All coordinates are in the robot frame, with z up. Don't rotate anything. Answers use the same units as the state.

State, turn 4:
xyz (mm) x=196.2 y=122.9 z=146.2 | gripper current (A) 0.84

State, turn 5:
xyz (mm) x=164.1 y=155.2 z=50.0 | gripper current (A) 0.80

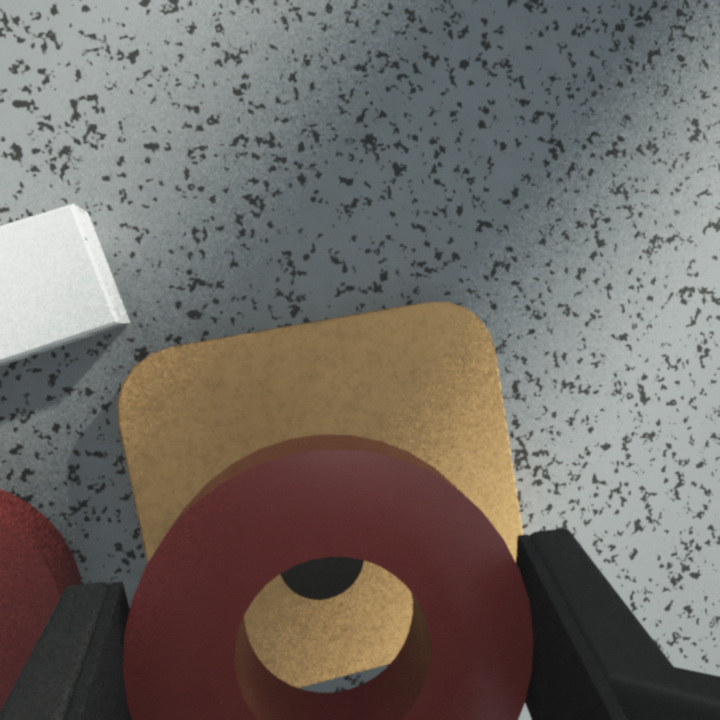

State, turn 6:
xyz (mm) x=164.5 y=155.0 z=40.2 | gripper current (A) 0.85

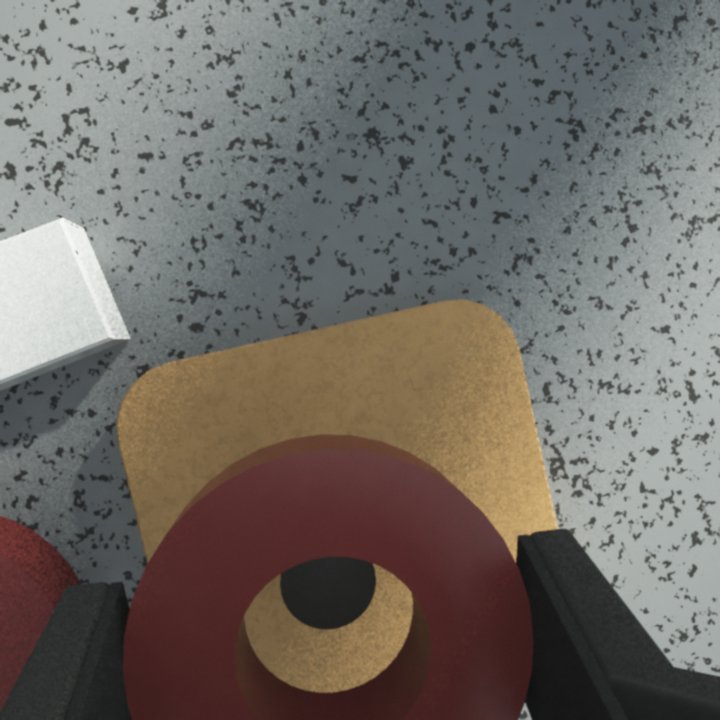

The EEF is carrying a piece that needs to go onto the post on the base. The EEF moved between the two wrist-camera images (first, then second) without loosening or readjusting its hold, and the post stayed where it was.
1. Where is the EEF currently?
x=164.5 y=155.0 z=40.2

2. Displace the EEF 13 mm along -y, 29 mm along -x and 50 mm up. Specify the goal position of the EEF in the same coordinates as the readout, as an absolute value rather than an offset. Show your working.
Now at x=164.5 y=155.0 z=40.2
Move by x=-29.0 y=-13.0 z=50.0
x: 164.5 - 29.0 = 135.5
y: 155.0 - 13.0 = 142.0
z: 40.2 + 50.0 = 90.2
So: x=135.5 y=142.0 z=90.2
